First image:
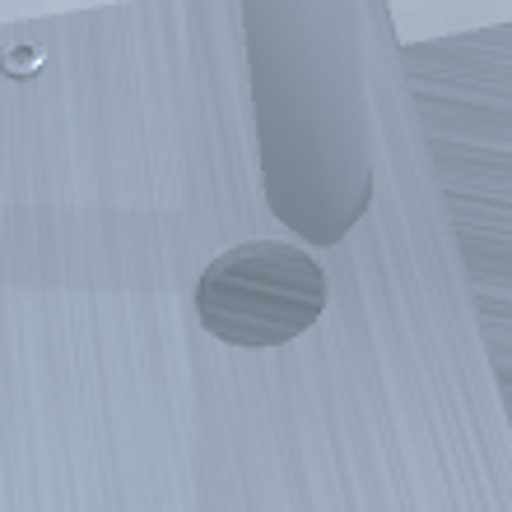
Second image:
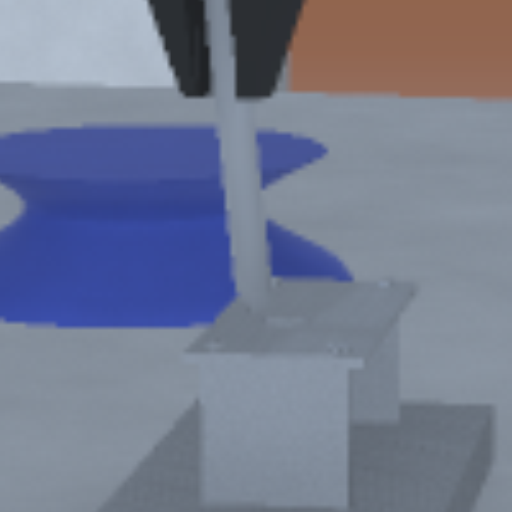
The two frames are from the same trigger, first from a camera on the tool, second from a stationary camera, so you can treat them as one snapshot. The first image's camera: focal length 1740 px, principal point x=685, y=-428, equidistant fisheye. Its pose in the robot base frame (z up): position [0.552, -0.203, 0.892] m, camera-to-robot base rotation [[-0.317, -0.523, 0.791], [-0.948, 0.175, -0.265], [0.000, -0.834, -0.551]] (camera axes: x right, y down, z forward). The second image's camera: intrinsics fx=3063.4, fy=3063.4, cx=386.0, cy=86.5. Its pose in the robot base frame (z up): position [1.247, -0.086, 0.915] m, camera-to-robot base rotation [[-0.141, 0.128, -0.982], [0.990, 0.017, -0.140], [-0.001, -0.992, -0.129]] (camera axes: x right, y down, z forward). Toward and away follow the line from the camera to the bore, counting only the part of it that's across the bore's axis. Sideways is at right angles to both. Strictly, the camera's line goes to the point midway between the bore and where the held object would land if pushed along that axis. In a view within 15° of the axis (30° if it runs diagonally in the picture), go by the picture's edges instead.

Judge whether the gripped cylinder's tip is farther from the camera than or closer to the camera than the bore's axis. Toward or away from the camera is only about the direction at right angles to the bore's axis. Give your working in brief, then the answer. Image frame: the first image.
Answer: The first image: tip at x=322, y=229, bore at x=259, y=289
The second image: tip at x=256, y=309, bore at x=284, y=321
Let g be the gap along the axis, d the offset away from the first image's camera, and s the offset to the right in the first image
s ≈ 5.8 mm
In the first image it looks 3.0 mm out along the axis: 0.57 g + 0.82 d - 0.03 s = 3.0
In the second image it looks 2.5 mm out along the axis: 0.98 g - 0.2 d + 0.02 s = 2.5
Solving: g = 2.8 mm, d = 1.9 mm
Final answer: Farther
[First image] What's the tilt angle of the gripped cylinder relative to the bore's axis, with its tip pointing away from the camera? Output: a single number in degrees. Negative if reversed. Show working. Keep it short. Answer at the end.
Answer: If it were straight, the gripped cylinder would be seen about 36° from end-on
It's seen about 38° from end-on
Its top leans 38 - 36 = 2° farther from the camera, so its tip points closer to the camera
Final answer: -2
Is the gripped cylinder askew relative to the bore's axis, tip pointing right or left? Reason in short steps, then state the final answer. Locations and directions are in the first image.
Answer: Tip at x=322, y=229
20 mm back along its center line: x=304, y=43
If it were straight, that would be at x=277, y=55
The difference has a component of 29.1 px right
At about 15.18 px/mm, that's 29.1 / 15.18 = 1.9 mm
Its top leans asin(1.9 / 20) = 5° that way, so its tip points left
Final answer: Left
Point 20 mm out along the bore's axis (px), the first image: x=205, y=125
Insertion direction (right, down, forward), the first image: [0.00, 0.83, 0.55]
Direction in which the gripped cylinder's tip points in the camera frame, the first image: [-0.08, 0.87, 0.50]
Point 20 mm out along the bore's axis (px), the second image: x=284, y=227
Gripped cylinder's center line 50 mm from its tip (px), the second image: x=230, y=74
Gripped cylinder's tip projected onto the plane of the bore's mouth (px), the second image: x=256, y=323
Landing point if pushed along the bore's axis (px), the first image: x=328, y=250
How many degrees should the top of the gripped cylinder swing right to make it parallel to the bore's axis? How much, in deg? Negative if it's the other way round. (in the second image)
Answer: +6
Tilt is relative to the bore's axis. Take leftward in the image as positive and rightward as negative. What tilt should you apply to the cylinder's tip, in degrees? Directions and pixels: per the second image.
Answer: 6°
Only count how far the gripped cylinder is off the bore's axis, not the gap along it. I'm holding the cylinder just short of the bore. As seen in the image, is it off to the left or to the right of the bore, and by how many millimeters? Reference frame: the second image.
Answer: To the left, 6.0 mm
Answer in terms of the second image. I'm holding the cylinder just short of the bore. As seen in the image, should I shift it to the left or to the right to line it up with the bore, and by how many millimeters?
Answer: To the right, 6.0 mm
